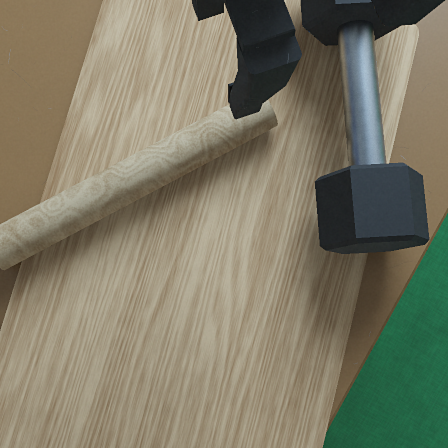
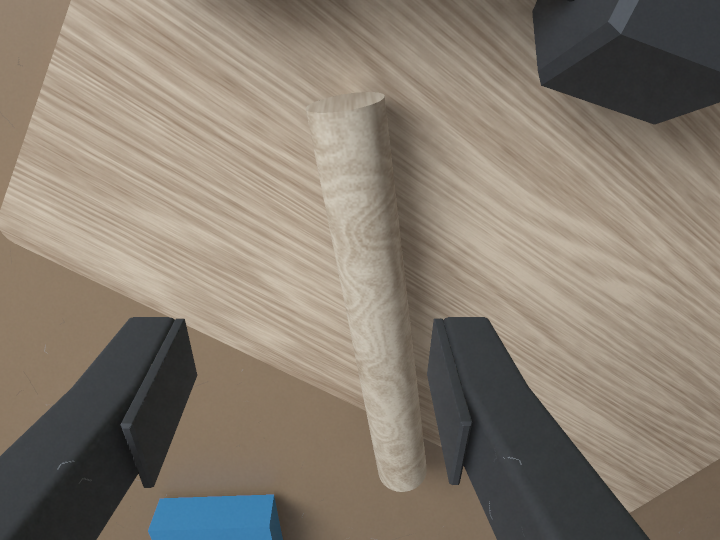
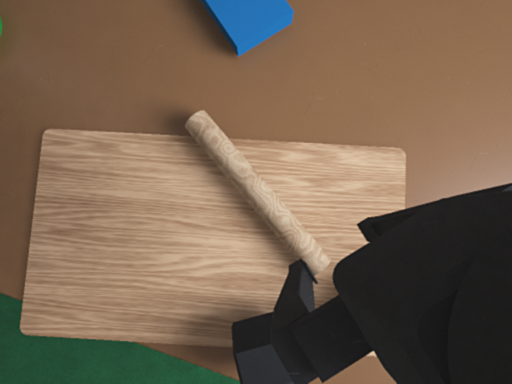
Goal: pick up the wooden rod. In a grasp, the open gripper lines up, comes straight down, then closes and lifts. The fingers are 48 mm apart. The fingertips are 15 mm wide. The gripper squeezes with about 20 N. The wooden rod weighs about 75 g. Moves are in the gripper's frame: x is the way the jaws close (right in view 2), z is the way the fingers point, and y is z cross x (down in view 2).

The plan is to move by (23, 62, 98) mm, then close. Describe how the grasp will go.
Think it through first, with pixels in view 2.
Open fingertips: (328, 310) and (434, 310)
Their height above the table: 13 mm
Way in: clear.
The fingers overlap it by 15 mm from their tips.
Width at the pads: 30 mm
Once gripped, the pads press on it about 10° from head-on.
Weight: about 75 g
Center of mass: (380, 330), 11 mm horizontally from the middle of where it's gripped
The pads can hold that.
Answer: It's held firmly, and lifts cleanly.
